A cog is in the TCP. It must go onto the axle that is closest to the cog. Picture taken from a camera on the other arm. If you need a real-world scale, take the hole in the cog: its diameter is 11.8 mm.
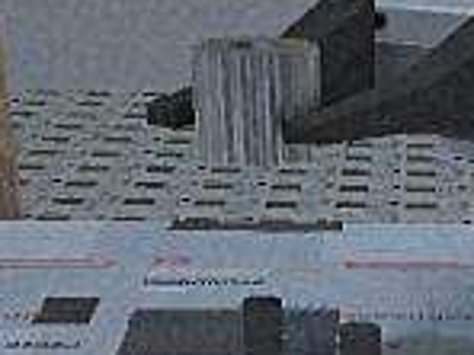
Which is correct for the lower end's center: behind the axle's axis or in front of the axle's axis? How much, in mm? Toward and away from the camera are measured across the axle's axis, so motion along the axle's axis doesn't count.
Unclear from this view: probably between 6 mm in front and 4 mm behind. I'd look again from closer, or from another side.
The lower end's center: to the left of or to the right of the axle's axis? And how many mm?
Right, 1 mm
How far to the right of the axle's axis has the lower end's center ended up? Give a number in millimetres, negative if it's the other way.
1
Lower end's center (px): (259, 152)
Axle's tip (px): (262, 301)
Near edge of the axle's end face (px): (262, 307)
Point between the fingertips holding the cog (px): (227, 125)
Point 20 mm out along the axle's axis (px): (257, 213)
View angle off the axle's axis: 72°
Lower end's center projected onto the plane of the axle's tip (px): (266, 301)
